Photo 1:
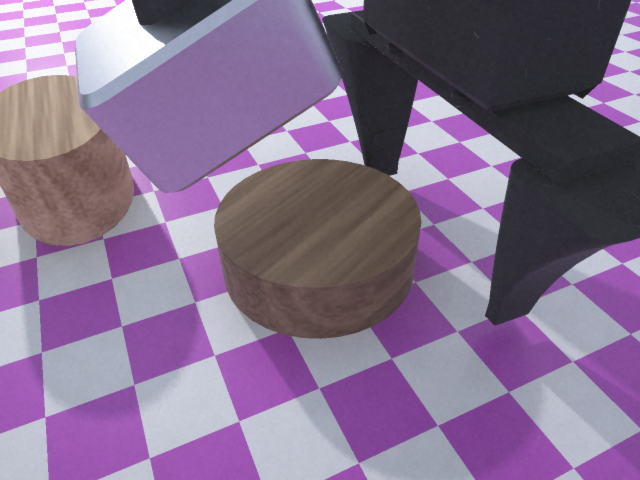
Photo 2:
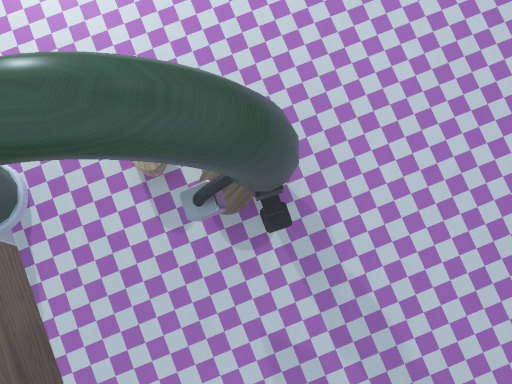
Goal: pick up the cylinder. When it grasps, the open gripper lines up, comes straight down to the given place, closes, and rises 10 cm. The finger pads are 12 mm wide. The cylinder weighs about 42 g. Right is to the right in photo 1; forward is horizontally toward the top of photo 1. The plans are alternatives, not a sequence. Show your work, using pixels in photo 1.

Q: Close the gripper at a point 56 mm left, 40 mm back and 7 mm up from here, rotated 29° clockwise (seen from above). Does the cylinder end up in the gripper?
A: Open fingertips: (224, 436) and (283, 224)
Their height above the table: 12 mm
Way in: a finger hits the cylinder at (264, 200).
Answer: No

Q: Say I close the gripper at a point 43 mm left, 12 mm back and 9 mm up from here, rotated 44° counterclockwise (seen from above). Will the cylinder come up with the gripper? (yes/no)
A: Open fingertips: (209, 210) and (426, 271)
Their height above the table: 14 mm
Way in: clear.
The fingers overlap it by 8 mm from their tips.
Width at the pads: 63 mm
Once gripped, the pads press on it head-on.
Weight: about 42 g
Center of mass: (318, 239), 4 mm horizontally from the middle of where it's gripped
The pads can hold that.
Answer: yes

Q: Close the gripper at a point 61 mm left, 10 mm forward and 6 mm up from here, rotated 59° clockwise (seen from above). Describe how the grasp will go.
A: Open fingertips: (176, 263) and (324, 159)
Their height above the table: 11 mm
Way in: clear.
The fingers overlap it by 11 mm from their tips.
They meet a corner or a slope.
That's too steep for friction to hold.
Answer: It slips out as the fingers close.
